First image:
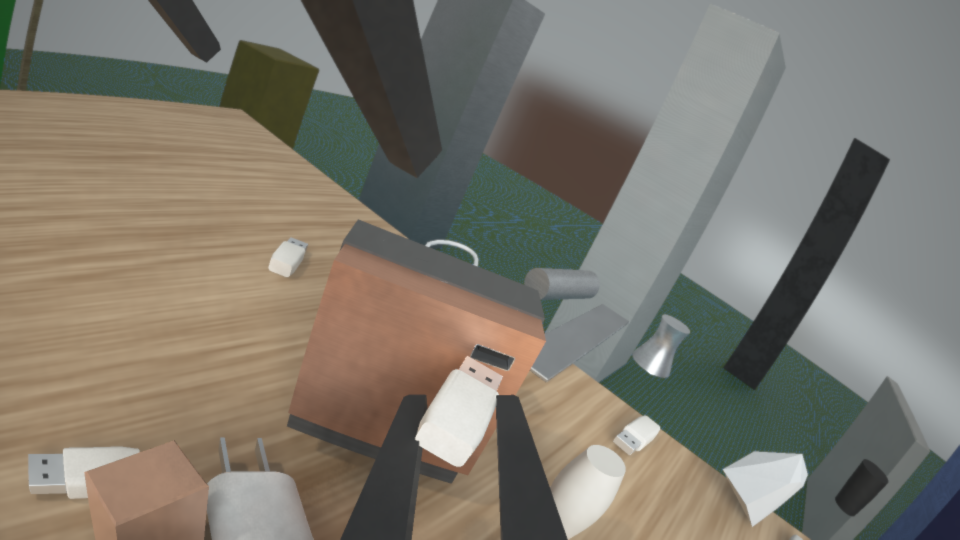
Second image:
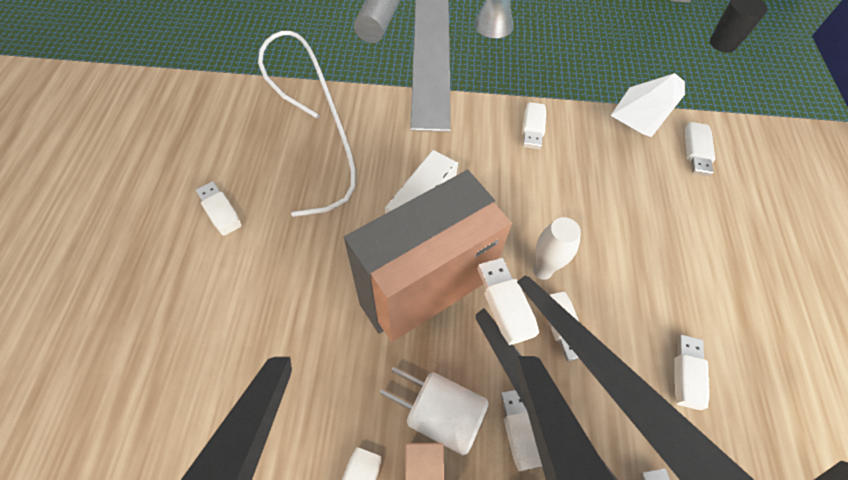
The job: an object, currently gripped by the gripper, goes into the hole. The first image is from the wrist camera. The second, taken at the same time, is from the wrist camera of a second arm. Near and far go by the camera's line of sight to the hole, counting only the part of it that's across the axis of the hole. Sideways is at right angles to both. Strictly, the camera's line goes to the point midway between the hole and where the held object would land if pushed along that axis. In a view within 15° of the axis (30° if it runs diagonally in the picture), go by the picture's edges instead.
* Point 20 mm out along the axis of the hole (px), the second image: (514, 281)
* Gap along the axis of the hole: 6.1 mm
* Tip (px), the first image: (481, 371)
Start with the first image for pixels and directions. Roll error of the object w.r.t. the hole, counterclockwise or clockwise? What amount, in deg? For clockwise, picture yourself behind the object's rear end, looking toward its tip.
3.3° clockwise
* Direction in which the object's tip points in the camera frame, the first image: [0.24, -0.29, 0.93]
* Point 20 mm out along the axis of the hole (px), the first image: (494, 397)
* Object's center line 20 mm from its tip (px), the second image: (507, 302)
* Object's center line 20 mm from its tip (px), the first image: (463, 406)
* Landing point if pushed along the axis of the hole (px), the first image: (481, 360)
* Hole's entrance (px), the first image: (492, 357)
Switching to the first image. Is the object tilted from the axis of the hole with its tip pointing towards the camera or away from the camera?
Away
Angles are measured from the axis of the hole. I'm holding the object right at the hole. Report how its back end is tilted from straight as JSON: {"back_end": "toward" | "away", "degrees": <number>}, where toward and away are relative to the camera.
{"back_end": "toward", "degrees": 5.9}
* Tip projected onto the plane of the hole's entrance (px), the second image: (481, 253)
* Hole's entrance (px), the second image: (486, 248)
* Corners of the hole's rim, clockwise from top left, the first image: (476, 344), (514, 358), (508, 370), (470, 357)
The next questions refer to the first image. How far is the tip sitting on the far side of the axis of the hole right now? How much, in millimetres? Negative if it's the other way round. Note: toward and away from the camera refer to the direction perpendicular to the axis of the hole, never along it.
0.8
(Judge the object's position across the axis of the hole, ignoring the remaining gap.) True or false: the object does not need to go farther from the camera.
True
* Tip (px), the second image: (489, 263)
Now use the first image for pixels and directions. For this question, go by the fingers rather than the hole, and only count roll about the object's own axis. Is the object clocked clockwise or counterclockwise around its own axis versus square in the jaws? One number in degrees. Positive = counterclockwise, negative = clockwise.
-27.4
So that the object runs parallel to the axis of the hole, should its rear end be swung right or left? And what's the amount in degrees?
13.7° right
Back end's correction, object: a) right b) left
a
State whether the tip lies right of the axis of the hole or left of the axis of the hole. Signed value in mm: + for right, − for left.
-3.3
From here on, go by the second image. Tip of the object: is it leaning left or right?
Right.
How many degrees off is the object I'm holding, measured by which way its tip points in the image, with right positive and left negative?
13.8°
